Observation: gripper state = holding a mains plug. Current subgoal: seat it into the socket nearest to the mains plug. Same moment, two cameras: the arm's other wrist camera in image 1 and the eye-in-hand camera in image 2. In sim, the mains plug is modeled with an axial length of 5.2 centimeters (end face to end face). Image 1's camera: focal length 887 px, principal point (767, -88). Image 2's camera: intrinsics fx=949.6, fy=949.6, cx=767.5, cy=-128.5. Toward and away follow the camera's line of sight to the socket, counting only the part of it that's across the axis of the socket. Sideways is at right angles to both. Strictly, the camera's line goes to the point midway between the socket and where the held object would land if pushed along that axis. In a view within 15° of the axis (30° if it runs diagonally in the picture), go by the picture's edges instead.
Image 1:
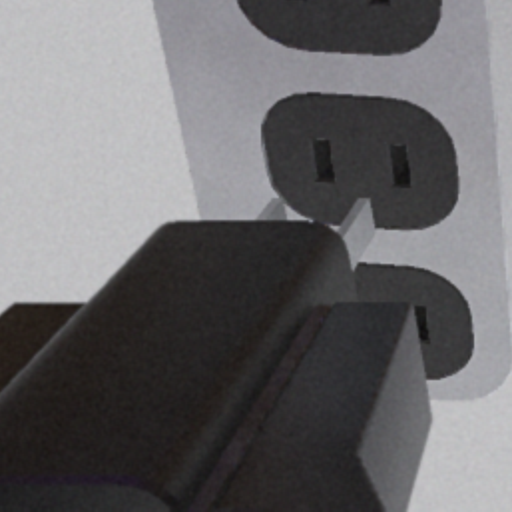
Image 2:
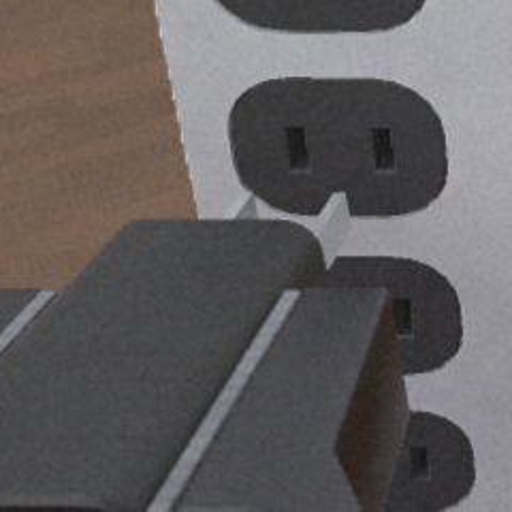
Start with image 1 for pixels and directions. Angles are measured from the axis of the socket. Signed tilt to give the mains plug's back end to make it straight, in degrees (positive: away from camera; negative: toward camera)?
+1.8°
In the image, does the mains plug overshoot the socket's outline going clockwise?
No.
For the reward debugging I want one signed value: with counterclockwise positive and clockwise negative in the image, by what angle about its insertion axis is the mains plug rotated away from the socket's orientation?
2.4°
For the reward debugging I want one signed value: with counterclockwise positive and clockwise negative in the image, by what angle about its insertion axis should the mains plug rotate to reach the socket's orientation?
-2.4°
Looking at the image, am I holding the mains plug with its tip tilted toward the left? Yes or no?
Yes
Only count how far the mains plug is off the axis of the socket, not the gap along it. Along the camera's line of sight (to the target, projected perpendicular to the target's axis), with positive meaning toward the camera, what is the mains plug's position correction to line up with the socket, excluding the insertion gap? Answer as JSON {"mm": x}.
{"mm": -1}
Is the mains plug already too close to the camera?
Yes
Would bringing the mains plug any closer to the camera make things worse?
Yes
